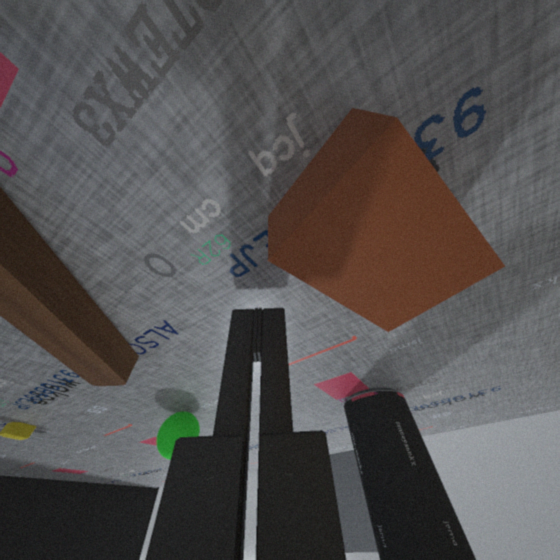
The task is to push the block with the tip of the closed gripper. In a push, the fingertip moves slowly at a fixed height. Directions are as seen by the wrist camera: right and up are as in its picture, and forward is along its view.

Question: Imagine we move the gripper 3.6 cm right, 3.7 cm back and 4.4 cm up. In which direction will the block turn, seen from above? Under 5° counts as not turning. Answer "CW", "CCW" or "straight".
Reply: CW

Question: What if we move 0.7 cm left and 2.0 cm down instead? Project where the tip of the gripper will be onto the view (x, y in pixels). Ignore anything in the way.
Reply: (246, 347)

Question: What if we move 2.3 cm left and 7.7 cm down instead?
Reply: (220, 443)
